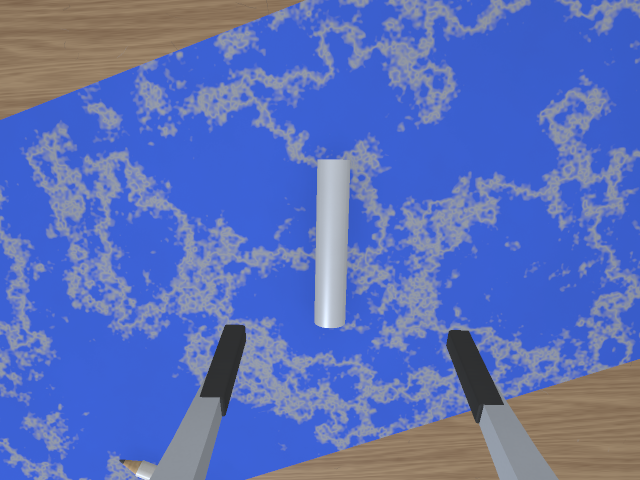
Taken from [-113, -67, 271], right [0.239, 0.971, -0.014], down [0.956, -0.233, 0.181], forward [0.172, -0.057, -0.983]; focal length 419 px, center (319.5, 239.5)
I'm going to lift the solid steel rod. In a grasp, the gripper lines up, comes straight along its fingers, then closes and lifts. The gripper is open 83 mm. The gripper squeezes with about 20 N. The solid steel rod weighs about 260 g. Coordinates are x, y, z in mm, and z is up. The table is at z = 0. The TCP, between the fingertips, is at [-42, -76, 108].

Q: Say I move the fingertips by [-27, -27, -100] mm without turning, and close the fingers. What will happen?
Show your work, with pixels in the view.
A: Open fingertips: [223, 241] and [353, 244]
Their height above the table: 8 mm
Way in: clear.
The fingers overlap it by 14 mm from their tips.
Width at the pads: 19 mm
Once gripped, the pads press on it head-on.
Weight: about 260 g
Center of mass: [331, 243]
The pads can hold that.
Answer: It's held firmly, and lifts cleanly.
